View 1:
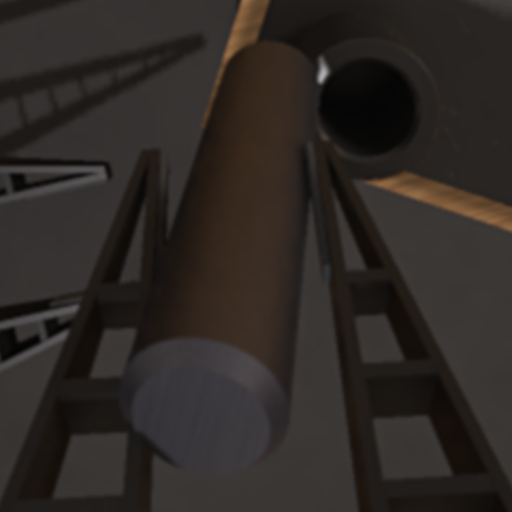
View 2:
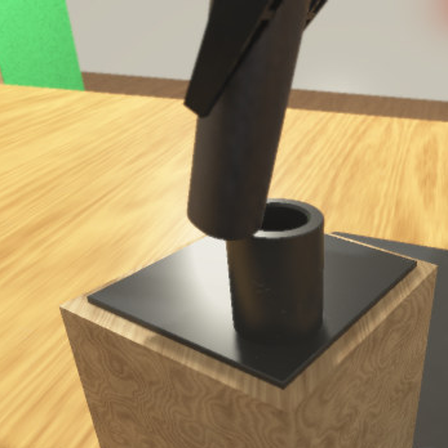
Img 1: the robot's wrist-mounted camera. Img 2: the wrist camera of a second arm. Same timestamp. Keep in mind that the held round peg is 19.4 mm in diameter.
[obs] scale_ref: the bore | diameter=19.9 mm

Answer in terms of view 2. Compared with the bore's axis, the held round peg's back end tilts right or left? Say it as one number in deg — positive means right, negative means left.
12.2
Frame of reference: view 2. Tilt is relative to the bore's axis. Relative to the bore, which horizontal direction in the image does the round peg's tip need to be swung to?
Right
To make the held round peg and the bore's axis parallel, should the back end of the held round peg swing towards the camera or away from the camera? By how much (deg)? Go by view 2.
away, 10.4°
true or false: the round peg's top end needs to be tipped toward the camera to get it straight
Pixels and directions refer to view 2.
false
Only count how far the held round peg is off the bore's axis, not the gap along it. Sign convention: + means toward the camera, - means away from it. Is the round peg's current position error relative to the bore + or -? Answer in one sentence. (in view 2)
The error is +.
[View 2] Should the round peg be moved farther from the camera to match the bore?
Yes
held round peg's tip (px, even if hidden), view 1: (271, 80)
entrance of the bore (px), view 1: (367, 110)
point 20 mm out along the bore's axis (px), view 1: (377, 141)
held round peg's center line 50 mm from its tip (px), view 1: (234, 255)
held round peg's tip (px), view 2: (223, 223)
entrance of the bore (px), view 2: (274, 216)
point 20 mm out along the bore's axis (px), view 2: (272, 149)
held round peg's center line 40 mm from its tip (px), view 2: (248, 74)
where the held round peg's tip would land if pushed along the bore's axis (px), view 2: (225, 240)
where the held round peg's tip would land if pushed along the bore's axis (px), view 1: (271, 75)
